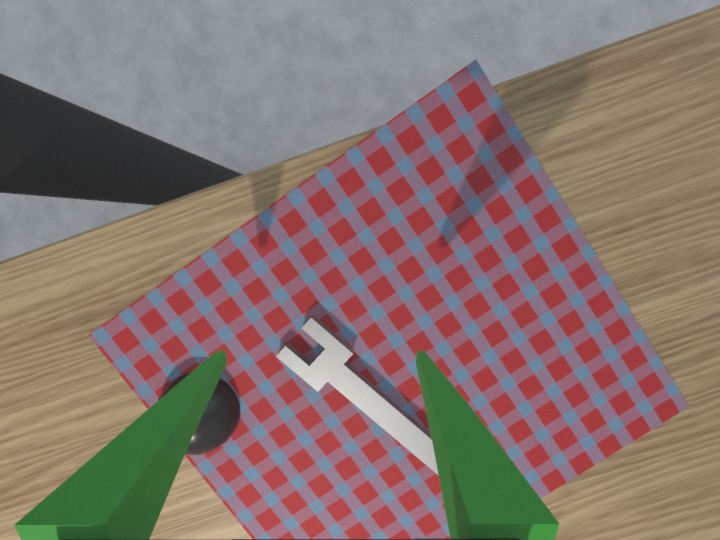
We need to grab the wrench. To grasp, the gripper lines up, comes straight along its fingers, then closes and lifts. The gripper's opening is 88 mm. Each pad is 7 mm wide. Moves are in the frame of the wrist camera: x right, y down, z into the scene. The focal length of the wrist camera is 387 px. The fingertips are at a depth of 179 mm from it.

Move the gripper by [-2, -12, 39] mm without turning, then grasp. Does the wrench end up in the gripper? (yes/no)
no

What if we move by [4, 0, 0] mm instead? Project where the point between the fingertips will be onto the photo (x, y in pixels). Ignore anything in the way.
[330, 355]

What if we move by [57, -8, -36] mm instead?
[464, 355]
